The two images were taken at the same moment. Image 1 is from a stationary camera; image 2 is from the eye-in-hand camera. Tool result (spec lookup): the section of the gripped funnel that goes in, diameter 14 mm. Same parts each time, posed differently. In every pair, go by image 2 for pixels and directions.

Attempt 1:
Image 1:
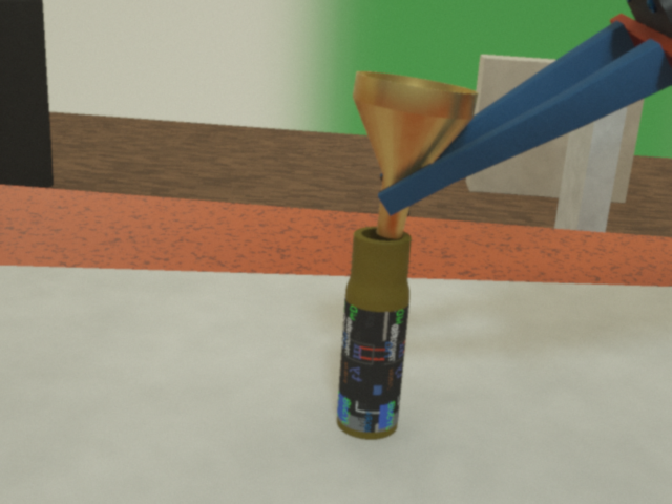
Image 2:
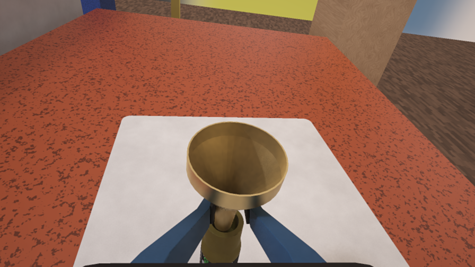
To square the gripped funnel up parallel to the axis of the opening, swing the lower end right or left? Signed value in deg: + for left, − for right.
-2
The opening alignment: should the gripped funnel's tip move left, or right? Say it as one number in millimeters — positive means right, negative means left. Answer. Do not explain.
1.1
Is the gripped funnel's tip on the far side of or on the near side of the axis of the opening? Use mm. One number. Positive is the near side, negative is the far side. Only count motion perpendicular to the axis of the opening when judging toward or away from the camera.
3.0
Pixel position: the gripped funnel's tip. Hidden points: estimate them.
x=222, y=223
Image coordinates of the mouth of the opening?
x=225, y=220
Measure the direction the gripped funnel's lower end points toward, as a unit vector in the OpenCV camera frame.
[-0.15, 0.74, 0.65]

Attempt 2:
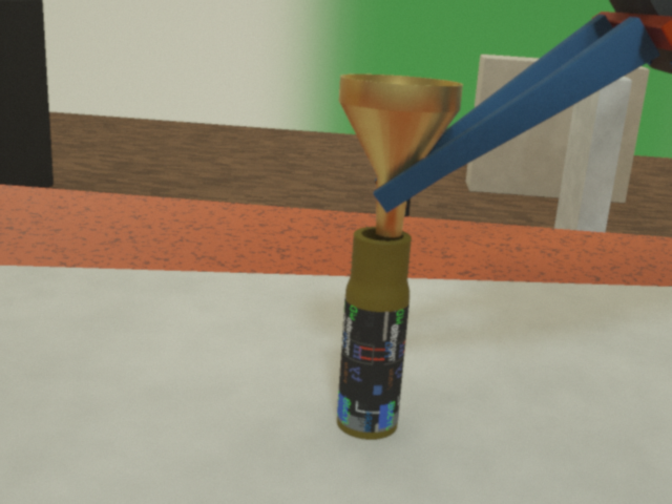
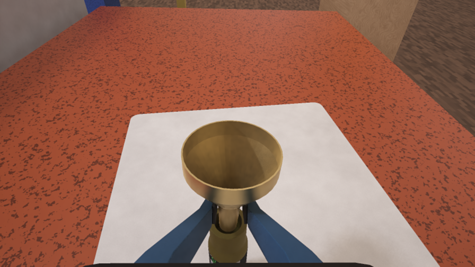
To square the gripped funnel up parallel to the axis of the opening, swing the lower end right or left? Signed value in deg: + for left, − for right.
-2
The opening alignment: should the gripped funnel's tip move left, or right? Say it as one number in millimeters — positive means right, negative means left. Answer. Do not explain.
0.0
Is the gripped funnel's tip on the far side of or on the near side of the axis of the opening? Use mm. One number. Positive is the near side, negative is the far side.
2.6
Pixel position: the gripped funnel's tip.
x=228, y=223
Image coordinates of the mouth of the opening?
x=228, y=221
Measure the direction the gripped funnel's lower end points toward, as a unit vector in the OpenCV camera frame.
[-0.06, 0.78, 0.63]

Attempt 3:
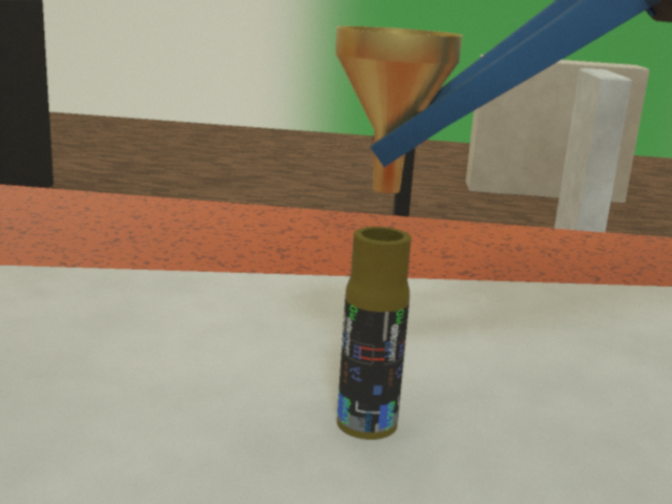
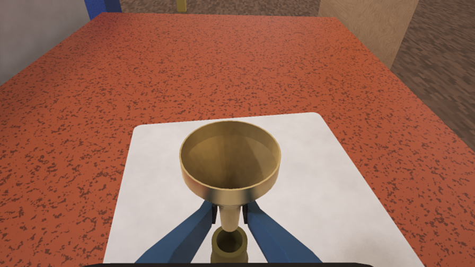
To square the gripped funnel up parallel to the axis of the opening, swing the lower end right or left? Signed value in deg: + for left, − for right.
0
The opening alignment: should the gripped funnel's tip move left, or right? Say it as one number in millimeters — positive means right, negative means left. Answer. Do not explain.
0.0
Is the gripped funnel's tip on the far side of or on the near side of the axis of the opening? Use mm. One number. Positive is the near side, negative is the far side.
0.0
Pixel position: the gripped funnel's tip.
x=229, y=223
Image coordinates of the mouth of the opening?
x=229, y=239
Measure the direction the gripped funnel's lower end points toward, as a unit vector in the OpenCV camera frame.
[-0.02, 0.78, 0.63]
